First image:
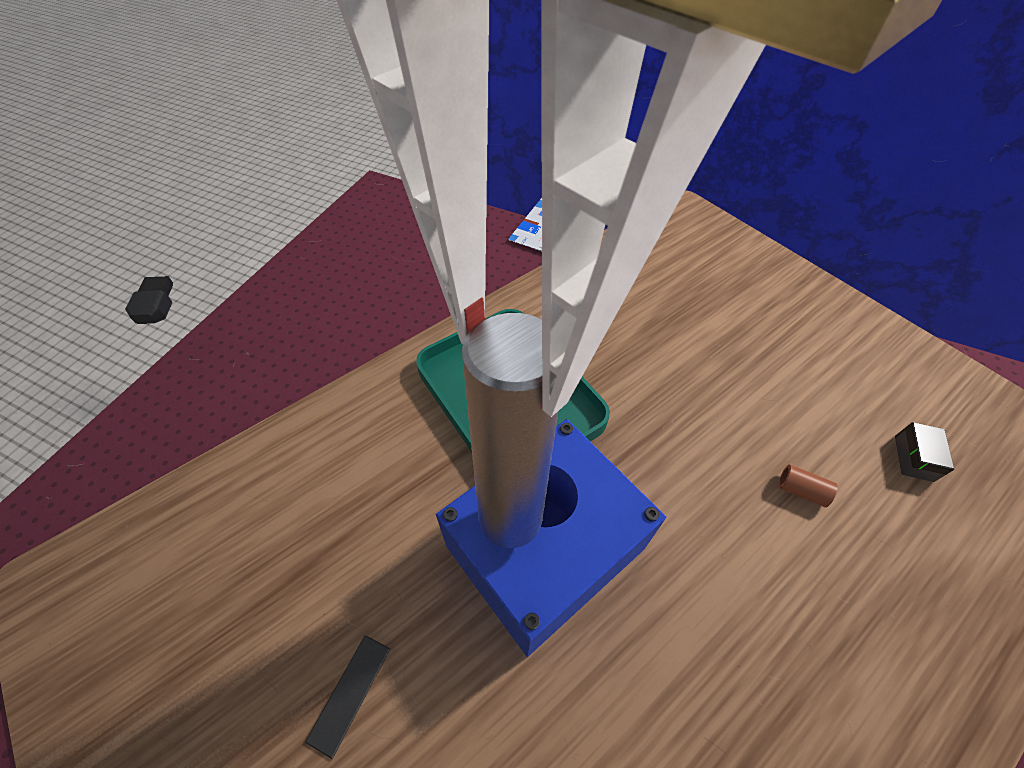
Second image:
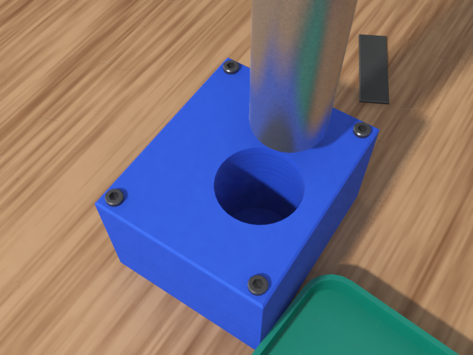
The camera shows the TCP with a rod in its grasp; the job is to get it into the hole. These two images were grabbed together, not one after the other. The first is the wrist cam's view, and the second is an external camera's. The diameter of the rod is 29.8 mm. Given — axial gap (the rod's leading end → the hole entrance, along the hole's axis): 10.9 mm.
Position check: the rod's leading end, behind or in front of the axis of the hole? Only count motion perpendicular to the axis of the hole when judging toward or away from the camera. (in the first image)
In front
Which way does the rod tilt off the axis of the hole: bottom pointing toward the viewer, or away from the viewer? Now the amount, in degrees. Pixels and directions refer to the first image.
Toward, 3°
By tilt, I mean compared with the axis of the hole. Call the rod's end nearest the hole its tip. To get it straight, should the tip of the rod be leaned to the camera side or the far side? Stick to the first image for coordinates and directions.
Lean it 3° to the far side.
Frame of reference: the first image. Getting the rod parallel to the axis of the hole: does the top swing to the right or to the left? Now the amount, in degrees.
0°
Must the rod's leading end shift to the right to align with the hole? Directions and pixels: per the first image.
Yes
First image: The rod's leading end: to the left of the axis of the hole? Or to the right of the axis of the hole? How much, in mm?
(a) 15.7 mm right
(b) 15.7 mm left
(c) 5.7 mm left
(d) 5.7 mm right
b
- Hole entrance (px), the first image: (544, 494)
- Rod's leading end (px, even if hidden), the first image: (510, 518)
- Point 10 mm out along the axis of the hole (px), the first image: (545, 486)
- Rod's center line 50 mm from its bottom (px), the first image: (511, 466)
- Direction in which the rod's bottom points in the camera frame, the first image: [-0.01, 0.61, 0.79]
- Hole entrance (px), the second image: (259, 184)
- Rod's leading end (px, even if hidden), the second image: (288, 121)
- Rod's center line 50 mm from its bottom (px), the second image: (300, 25)
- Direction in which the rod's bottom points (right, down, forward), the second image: [0.01, 0.50, 0.87]
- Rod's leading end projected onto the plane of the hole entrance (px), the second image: (286, 139)
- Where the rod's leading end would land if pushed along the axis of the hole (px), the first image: (510, 526)
